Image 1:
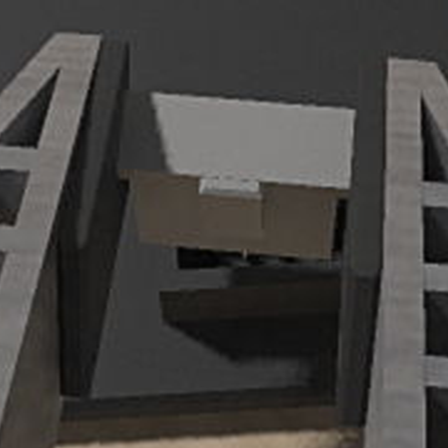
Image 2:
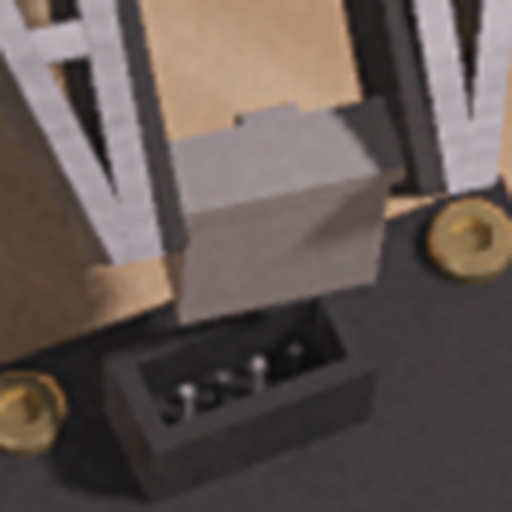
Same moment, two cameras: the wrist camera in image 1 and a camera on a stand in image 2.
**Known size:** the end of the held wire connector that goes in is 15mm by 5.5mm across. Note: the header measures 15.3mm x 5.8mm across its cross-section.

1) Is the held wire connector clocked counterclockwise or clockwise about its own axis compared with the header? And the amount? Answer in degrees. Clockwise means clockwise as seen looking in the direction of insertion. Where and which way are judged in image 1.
clockwise, 9°
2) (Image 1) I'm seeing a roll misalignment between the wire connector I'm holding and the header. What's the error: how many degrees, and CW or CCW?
9° CW
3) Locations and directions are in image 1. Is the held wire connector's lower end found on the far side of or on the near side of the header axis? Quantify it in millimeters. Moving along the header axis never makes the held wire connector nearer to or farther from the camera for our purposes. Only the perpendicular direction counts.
near side, 2.1 mm
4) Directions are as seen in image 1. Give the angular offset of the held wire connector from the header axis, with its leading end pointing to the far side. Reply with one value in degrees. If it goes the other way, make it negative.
0
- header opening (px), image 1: (266, 231)
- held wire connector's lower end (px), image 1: (237, 219)
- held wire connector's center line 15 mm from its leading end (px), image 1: (236, 152)
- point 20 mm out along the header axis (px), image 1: (267, 146)
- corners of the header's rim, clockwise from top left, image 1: (173, 204), (353, 192), (360, 258), (177, 270)
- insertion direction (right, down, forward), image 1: [0.08, 0.45, 0.89]
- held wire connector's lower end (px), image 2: (267, 272)
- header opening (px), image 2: (242, 361)
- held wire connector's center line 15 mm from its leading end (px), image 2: (279, 174)
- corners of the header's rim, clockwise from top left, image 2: (135, 365), (318, 295), (349, 357), (165, 428)
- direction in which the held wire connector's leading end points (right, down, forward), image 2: [0.00, 0.35, 0.94]
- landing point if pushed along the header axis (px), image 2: (261, 329)
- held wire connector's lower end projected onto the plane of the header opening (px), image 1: (238, 255)
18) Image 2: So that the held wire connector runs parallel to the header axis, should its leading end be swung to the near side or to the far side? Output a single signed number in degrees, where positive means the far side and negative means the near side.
0
